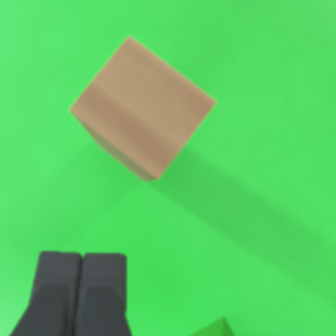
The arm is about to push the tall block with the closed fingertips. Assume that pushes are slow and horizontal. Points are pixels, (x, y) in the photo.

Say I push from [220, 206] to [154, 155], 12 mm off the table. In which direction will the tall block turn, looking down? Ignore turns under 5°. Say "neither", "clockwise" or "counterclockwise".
neither
